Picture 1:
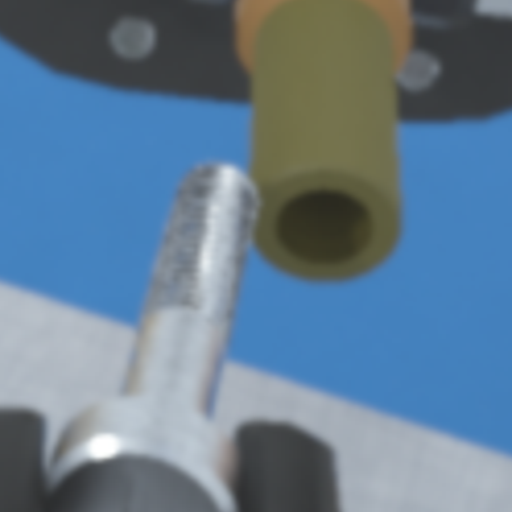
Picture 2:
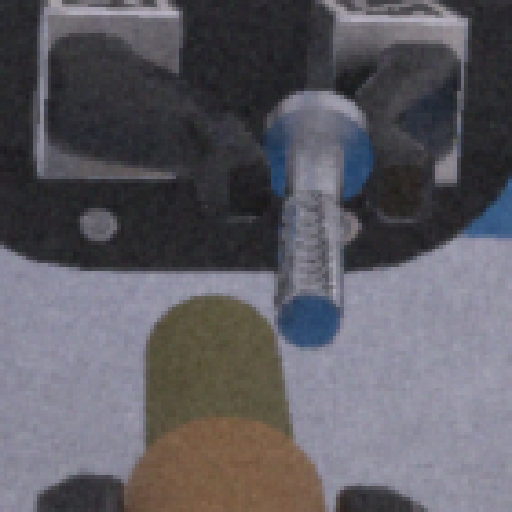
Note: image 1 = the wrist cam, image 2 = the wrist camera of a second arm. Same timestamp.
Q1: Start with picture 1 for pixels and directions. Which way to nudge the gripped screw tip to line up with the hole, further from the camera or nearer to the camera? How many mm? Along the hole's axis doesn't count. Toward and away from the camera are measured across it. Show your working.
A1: Picture 1: tip at (217, 197), hole at (324, 227)
Picture 2: tip at (308, 321), hole at (212, 354)
Let g be the gap along the axis, d the offset away from picture 1's camera, and s the offset to the right in picture 1
s ≈ -7.8 mm
In picture 1 it looks -2.1 mm out along the axis: 0.63 g + 0.77 d + 0.03 s = -2.1
In picture 2 it looks 2.2 mm out along the axis: 0.44 g - 0.88 d + 0.2 s = 2.2
Solving: g = 1.4 mm, d = -3.6 mm
Answer: Further, 3.6 mm
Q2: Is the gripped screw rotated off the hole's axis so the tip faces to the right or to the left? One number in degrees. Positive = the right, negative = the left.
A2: 5
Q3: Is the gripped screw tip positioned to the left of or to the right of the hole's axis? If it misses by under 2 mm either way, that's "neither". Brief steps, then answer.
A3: Tip at (217, 197), hole at (324, 227)
Gap along the axis ≈ 1.4 mm
Pushed straight in, it lands at (218, 185)
Its miss has a component of 107.4 px to the left
Scale that way ≈ 13.82 px/mm
Offset = 107.4 / 13.82 = 7.8 mm
Answer: Left
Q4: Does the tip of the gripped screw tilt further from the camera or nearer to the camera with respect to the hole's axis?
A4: Further
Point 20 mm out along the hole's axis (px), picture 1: (325, 424)
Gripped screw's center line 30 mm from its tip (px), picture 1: (152, 458)
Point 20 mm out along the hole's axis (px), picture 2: (204, 262)
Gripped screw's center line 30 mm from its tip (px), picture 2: (315, 165)
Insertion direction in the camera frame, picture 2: [0.00, 0.31, -0.95]
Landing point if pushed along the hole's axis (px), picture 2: (309, 328)
